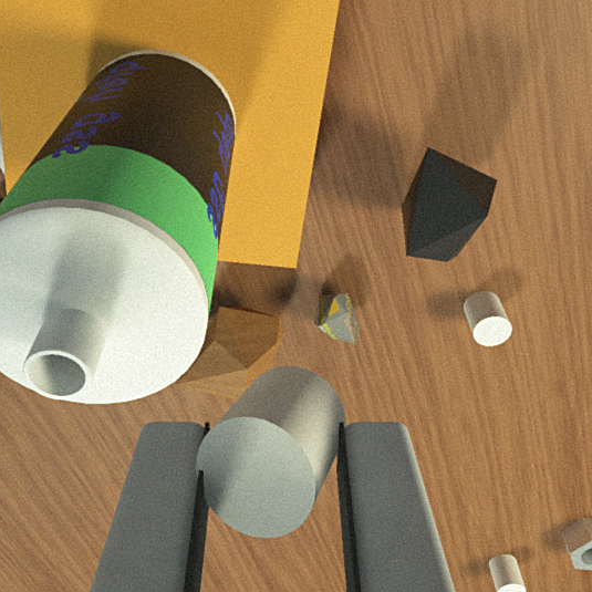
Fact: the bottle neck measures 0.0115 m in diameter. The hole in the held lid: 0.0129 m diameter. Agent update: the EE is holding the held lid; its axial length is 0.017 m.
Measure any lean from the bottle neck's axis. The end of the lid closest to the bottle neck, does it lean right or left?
It leans right.
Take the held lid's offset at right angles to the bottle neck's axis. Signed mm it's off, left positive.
-37.4 mm
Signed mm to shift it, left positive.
37.4 mm
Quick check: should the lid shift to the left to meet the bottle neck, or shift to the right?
It should shift to the left.
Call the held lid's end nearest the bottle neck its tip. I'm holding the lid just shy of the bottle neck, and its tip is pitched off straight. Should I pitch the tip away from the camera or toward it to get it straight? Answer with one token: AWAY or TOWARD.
TOWARD
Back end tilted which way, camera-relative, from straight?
Toward the camera.
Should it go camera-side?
No.
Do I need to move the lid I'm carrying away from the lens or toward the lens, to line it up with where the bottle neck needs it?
I need to move it away from the lens.
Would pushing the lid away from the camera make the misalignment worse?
No
